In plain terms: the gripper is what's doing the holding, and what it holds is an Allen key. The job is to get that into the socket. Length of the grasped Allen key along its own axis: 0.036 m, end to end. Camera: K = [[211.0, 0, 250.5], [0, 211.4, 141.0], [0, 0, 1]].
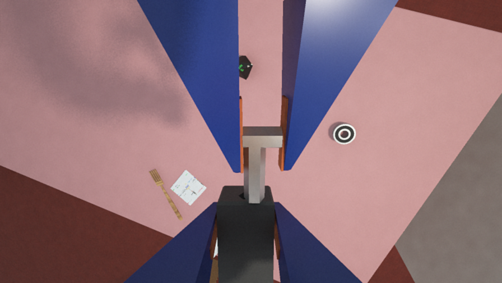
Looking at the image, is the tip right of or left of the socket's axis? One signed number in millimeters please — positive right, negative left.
3

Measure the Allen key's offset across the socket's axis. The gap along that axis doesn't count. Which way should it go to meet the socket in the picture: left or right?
Left

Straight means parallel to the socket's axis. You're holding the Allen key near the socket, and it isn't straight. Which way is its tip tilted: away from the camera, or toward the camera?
away

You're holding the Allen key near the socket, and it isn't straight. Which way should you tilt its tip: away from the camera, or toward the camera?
toward

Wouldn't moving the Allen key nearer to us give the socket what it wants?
No

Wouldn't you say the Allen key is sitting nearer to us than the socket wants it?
Yes

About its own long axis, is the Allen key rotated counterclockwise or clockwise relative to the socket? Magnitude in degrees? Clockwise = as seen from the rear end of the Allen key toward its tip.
clockwise, 1 degree
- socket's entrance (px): (248, 195)
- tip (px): (254, 198)
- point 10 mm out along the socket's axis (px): (248, 176)
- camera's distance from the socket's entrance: 11.1 cm
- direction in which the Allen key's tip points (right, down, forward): [0.00, 0.91, 0.41]
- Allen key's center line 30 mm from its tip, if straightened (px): (254, 134)
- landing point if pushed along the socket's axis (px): (254, 202)
